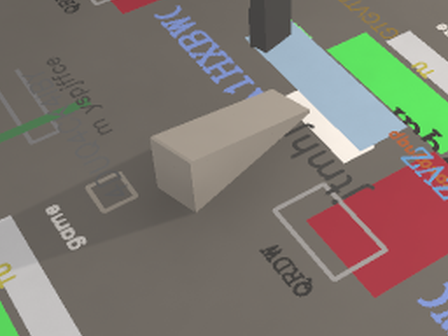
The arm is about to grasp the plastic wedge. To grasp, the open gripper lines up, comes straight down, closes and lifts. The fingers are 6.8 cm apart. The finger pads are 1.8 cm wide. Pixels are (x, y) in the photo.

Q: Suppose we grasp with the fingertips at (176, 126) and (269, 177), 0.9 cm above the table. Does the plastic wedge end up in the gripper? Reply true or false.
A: true
